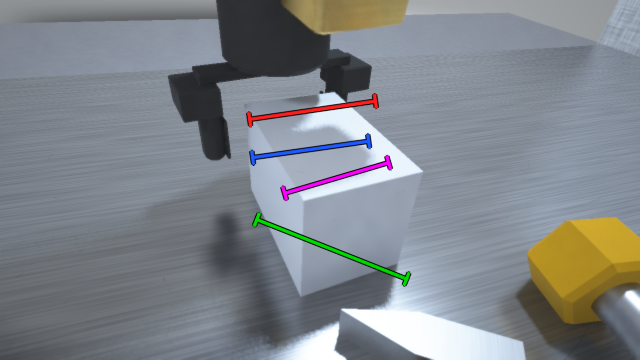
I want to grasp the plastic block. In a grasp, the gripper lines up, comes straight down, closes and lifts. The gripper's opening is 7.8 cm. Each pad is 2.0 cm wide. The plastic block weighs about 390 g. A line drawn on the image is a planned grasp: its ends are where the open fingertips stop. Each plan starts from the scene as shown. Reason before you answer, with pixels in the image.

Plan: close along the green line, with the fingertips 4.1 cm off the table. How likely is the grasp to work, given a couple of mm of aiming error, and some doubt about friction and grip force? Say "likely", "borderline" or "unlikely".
Open fingertips: (256, 219) and (406, 279)
Way in: clear.
The fingers overlap it by 2.7 cm from their tips.
They meet a corner or a slope.
That's too steep for friction to hold.
Answer: unlikely

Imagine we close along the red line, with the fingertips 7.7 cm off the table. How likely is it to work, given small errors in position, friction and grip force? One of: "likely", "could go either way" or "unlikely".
Open fingertips: (249, 119) and (375, 101)
Way in: clear.
Between the pads: nothing. They close 0.9 cm short of it.
Answer: unlikely

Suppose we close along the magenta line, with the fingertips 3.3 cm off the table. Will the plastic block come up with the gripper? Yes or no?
Open fingertips: (284, 193) and (388, 162)
Way in: a finger hits the plastic block at (288, 151).
Answer: No
